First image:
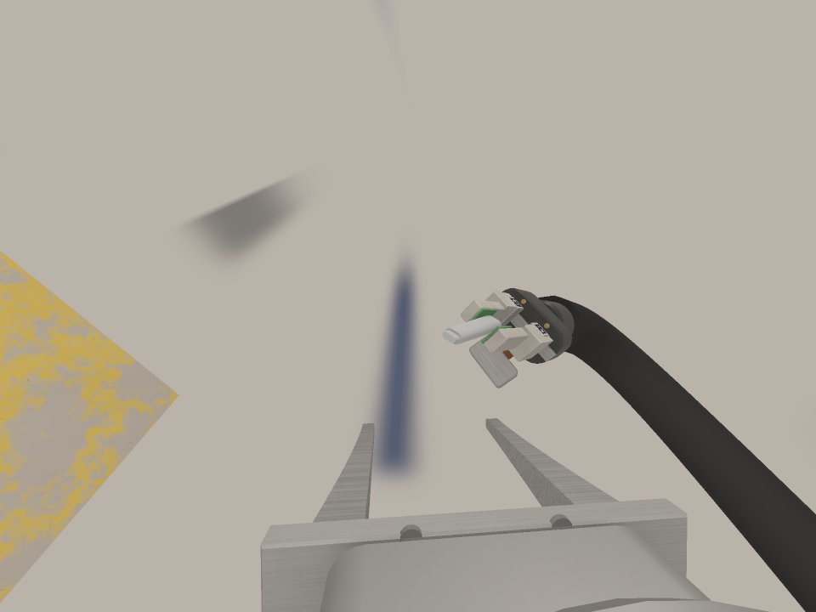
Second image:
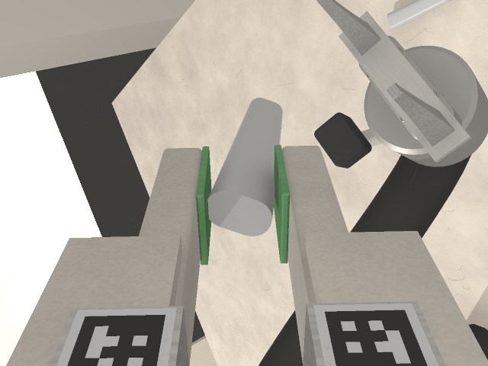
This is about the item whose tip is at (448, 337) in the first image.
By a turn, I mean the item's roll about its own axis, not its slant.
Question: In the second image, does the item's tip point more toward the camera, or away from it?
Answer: away
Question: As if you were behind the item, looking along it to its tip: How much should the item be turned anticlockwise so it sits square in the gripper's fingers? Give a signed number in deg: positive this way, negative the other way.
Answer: +19
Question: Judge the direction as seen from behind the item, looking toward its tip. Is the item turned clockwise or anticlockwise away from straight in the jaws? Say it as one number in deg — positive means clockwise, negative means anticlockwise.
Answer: +19
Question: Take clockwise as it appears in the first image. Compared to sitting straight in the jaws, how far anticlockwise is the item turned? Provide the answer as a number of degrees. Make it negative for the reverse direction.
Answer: +19
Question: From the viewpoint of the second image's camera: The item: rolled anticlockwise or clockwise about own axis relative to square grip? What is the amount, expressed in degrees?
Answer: clockwise, 19°
